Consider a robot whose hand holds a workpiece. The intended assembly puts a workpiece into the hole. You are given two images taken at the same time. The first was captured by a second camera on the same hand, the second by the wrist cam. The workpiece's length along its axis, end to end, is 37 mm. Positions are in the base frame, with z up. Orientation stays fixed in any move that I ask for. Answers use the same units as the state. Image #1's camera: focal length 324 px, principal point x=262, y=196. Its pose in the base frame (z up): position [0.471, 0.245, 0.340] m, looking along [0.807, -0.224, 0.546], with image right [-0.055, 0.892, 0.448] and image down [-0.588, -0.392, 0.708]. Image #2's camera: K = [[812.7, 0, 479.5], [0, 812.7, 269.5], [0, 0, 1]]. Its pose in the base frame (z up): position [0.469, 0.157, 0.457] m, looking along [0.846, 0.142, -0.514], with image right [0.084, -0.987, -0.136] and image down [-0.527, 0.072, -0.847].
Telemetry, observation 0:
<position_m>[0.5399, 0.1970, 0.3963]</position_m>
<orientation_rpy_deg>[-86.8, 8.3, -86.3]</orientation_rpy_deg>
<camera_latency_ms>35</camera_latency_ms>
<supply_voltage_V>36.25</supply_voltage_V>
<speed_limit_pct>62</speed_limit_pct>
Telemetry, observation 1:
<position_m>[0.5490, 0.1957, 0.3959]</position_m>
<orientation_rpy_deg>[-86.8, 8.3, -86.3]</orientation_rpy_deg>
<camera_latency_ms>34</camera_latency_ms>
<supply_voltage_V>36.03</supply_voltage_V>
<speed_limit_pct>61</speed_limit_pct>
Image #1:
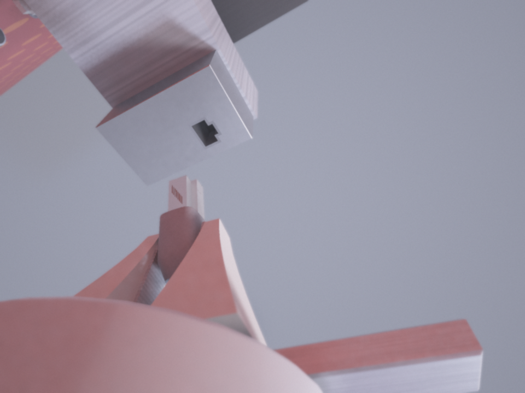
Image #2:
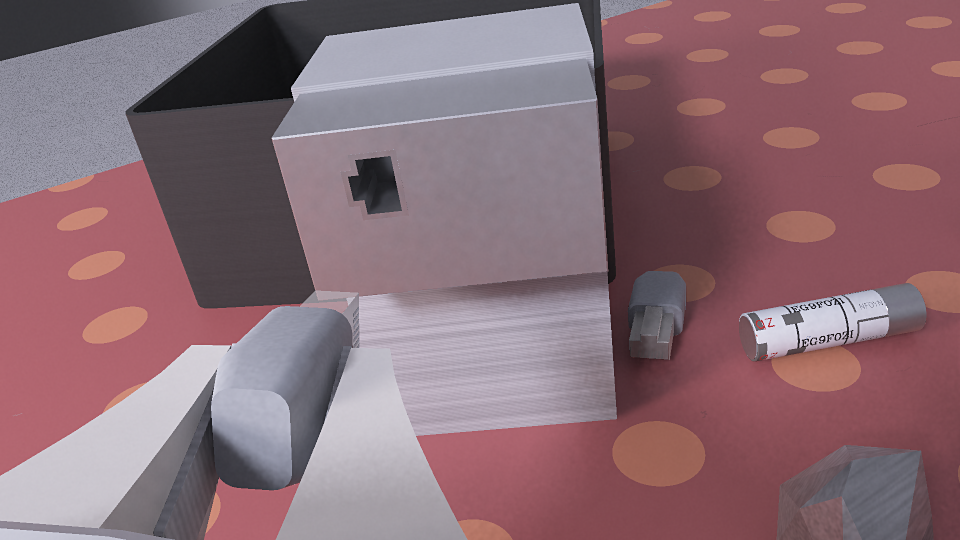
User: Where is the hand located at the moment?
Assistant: [0.5490, 0.1957, 0.3959]
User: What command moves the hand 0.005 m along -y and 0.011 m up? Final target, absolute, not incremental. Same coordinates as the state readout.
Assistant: [0.5490, 0.1907, 0.4069]
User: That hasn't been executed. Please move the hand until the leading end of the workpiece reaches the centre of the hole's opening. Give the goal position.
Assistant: [0.5949, 0.1979, 0.3977]
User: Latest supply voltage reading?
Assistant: 36.03 V
